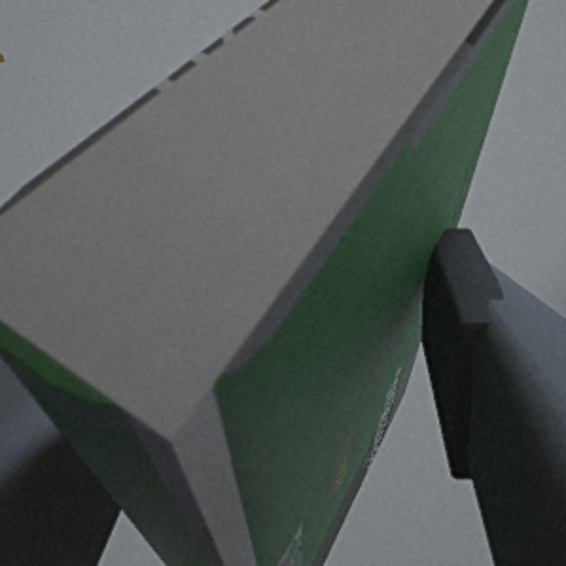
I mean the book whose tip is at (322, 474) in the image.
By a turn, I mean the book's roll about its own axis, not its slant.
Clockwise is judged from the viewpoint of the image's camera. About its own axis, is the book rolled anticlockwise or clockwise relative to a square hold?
Clockwise
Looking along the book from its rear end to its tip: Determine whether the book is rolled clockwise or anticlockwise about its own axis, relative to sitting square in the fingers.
Clockwise
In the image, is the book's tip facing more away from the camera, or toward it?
Away
